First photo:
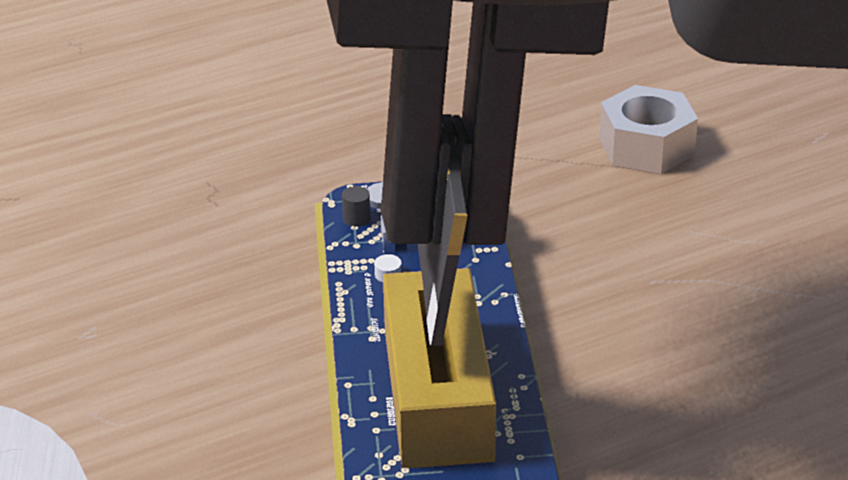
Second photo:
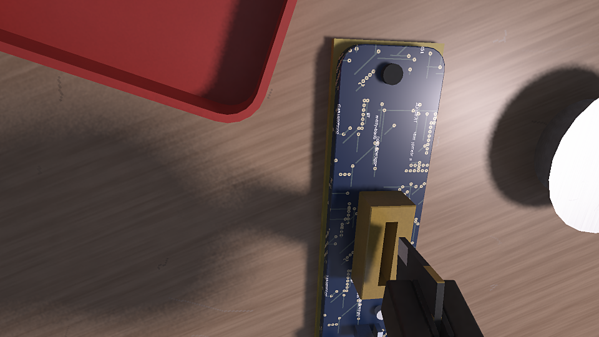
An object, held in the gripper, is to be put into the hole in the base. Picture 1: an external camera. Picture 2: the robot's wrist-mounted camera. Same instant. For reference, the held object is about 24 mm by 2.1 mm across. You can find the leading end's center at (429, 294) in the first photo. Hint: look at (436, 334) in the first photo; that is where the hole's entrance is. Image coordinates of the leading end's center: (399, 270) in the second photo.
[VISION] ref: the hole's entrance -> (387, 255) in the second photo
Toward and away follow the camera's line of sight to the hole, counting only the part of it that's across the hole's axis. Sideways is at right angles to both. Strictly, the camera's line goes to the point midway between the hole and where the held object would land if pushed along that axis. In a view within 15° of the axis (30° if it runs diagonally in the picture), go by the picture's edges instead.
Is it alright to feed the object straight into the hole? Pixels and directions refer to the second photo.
No. Tilt the object's tail end 11.8 degrees further from the camera, pivoting on its leading end. Move the object 0.0013 m nearer to the camera. Then guide it straight in.
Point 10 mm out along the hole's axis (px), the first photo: (436, 290)
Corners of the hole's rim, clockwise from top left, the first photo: (417, 290), (441, 288), (457, 381), (431, 383)
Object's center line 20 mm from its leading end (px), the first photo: (443, 214)
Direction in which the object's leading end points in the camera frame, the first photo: [-0.12, 0.70, 0.71]
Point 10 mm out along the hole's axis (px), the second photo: (398, 271)
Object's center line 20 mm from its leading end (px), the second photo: (420, 301)
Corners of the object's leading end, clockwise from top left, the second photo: (398, 236), (404, 236), (400, 303), (394, 303)
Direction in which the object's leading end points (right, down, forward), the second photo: [-0.04, -0.17, 0.98]
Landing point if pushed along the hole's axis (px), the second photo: (390, 256)
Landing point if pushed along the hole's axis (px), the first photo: (430, 331)
